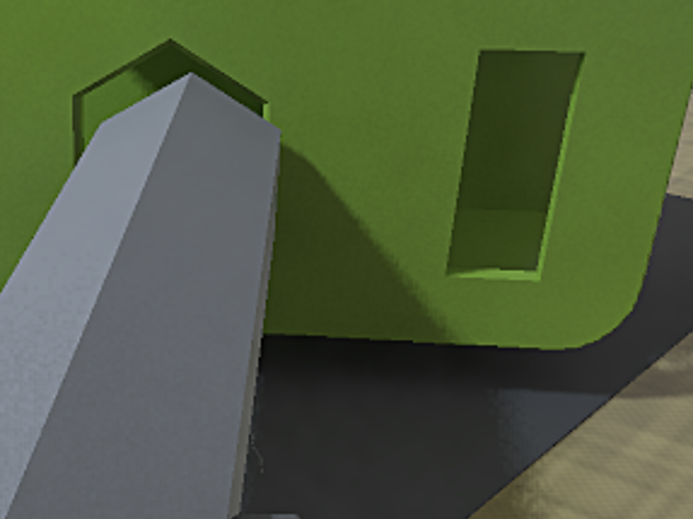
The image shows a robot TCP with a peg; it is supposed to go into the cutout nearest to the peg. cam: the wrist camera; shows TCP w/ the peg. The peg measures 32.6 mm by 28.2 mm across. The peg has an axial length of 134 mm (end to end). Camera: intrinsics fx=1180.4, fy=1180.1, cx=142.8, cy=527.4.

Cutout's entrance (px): (169, 156)
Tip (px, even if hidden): (190, 176)
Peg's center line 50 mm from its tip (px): (149, 300)
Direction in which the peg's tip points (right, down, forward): [0.14, -0.56, 0.82]
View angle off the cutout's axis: 18°
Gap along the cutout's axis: 1 mm
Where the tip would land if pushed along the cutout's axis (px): (190, 173)
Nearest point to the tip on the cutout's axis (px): (168, 159)
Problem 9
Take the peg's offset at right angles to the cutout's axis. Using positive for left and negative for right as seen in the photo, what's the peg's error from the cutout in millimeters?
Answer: -4 mm
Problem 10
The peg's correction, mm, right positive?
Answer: -4 mm
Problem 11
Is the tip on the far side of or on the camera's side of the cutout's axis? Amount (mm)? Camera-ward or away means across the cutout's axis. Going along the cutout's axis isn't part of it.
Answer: Far side, 1 mm
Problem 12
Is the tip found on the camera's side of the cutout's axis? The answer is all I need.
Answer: No
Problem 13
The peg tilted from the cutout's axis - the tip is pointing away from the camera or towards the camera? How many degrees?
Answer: 0°
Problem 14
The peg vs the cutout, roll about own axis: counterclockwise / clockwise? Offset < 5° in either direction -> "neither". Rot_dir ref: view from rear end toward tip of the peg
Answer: neither
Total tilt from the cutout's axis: 0°
